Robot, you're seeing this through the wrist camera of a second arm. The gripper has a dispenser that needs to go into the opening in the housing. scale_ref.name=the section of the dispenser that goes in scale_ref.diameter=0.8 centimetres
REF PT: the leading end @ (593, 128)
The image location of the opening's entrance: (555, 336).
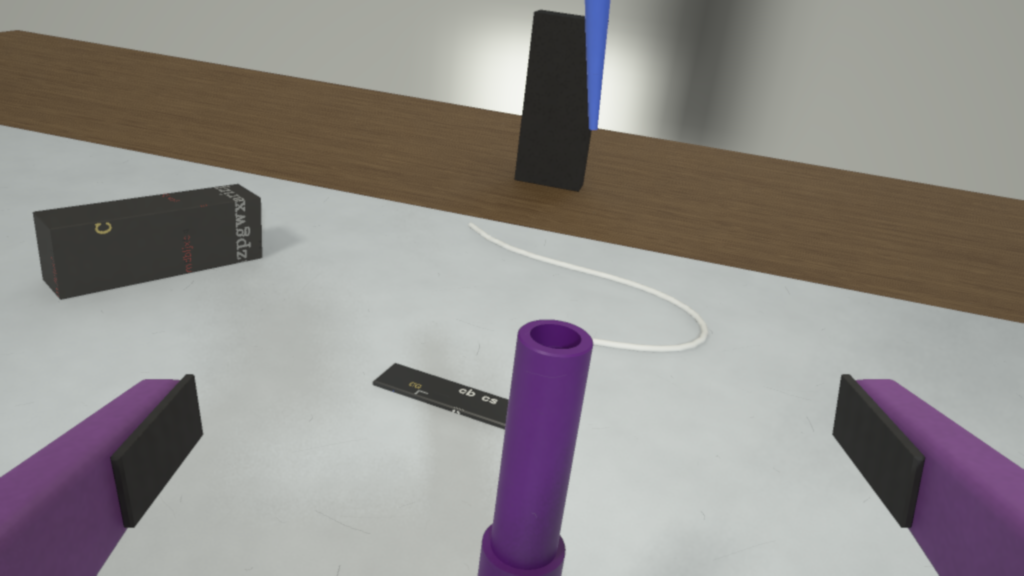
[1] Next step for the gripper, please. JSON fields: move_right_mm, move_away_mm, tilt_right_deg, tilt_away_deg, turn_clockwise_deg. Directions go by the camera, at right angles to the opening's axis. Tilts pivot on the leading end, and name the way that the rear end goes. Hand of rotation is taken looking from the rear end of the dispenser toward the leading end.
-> {"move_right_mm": -1.1, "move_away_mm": -3.1, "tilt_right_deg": 7, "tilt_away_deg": 12, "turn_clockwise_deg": 0}
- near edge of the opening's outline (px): (553, 348)
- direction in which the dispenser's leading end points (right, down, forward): [0.03, 0.81, 0.58]
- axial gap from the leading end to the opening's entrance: 42.1 mm
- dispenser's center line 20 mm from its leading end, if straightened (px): (611, 14)
